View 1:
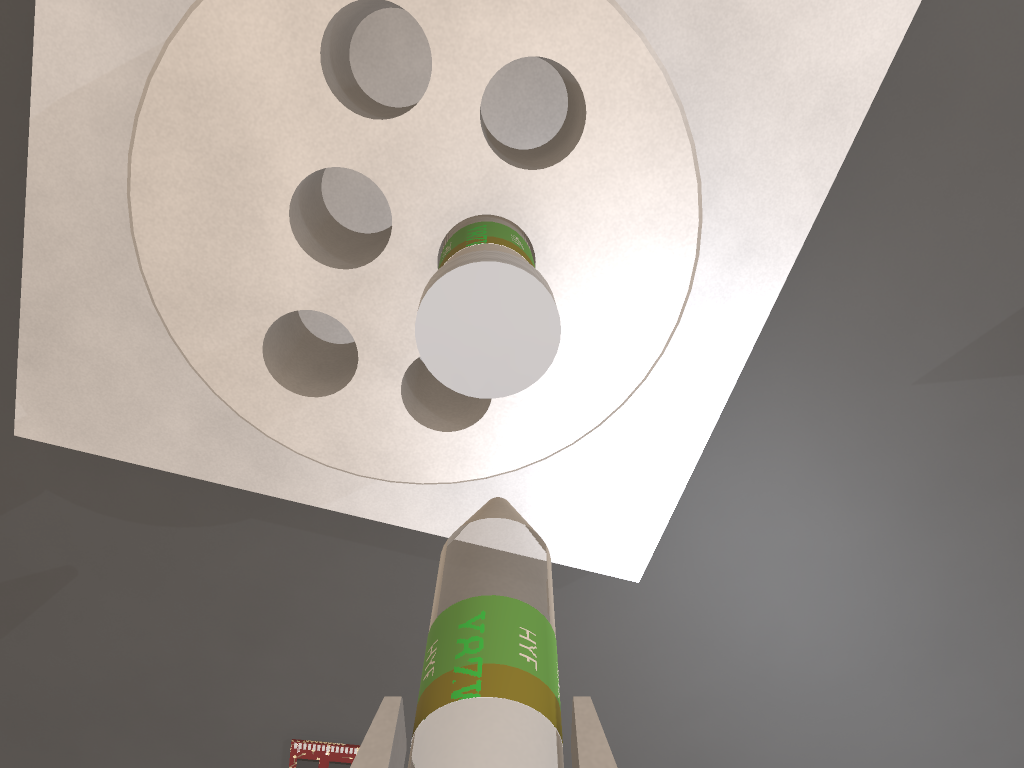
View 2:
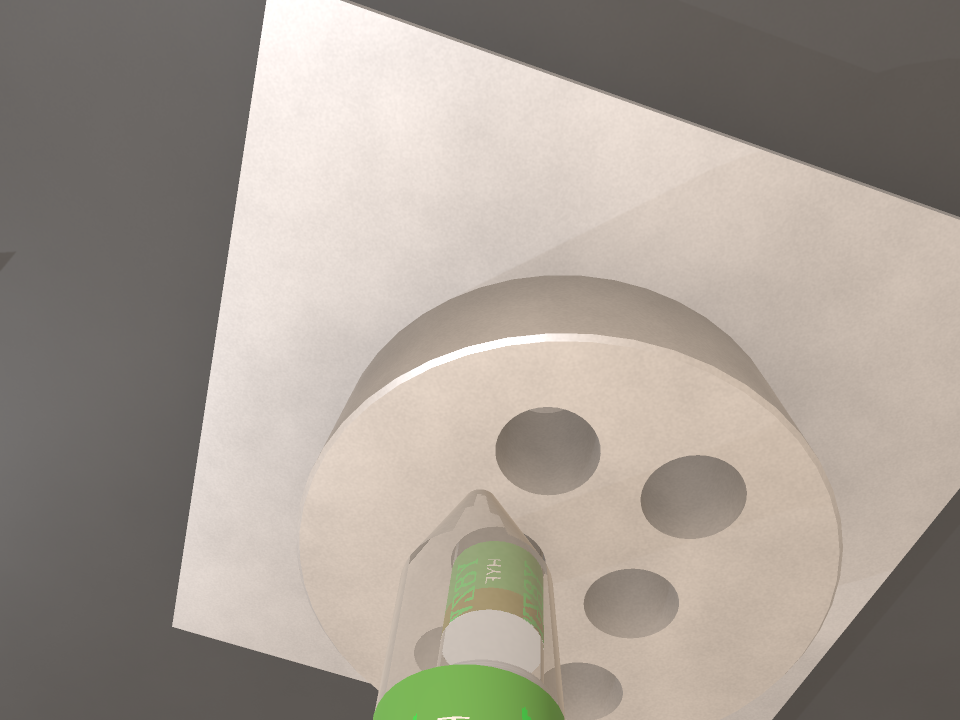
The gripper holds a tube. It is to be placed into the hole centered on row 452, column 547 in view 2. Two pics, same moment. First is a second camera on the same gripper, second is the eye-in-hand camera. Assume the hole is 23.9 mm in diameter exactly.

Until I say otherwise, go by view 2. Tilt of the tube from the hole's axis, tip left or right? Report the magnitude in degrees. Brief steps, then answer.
Tip at (480, 502)
30 mm back along its center line: (473, 643)
If it were straight, that would be at (463, 643)
The difference has a component of 10.4 px right
At about 7.52 px/mm, that's 10.4 / 7.52 = 1.4 mm
Its rear end leans asin(1.4 / 30) = 3° that way, so its tip points left
Answer: 3° left
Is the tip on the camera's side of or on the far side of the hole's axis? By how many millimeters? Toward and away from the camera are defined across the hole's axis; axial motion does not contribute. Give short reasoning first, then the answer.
View 2: tip at (480, 502), hole at (547, 452)
View 1: tip at (498, 507), hole at (446, 391)
Let g be the gap along the axis, d the offset away from view 2's camera, and s the offset to the right in view 2
s ≈ -12.7 mm
In view 2 it looks 8.4 mm out along the axis: 0.55 g + 0.83 d + 0.06 s = 8.4
In view 1 it looks 24.9 mm out along the axis: 0.42 g - 0.9 d + 0.11 s = 24.9
Solving: g = 35.6 mm, d = -12.6 mm
Answer: 12.6 mm to the camera's side
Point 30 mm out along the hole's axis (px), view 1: (441, 447)
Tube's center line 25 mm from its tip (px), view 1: (494, 579)
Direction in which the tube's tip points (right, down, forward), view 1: [0.00, -0.42, 0.91]
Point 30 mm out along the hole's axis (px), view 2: (549, 541)
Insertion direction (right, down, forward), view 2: [0.08, -0.44, 0.90]
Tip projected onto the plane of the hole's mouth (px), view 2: (492, 402)
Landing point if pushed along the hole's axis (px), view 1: (495, 433)
